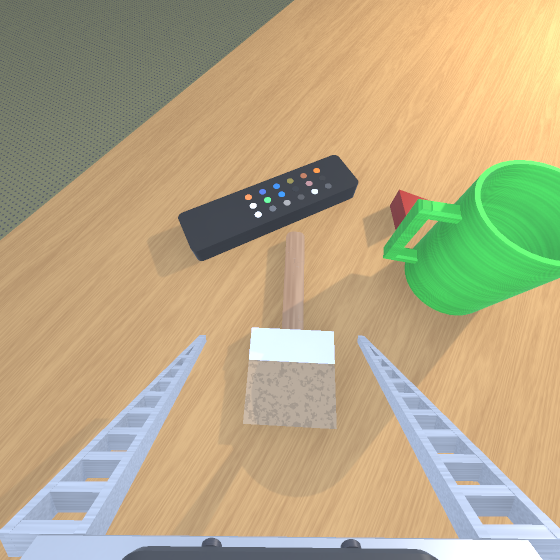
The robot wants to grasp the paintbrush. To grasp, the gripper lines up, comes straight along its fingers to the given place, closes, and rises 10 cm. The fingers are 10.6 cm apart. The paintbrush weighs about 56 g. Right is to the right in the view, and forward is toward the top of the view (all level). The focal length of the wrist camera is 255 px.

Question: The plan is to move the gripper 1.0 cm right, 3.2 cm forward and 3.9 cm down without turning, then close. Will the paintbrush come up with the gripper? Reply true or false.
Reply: true

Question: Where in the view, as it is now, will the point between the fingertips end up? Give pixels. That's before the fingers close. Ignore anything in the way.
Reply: (293, 309)
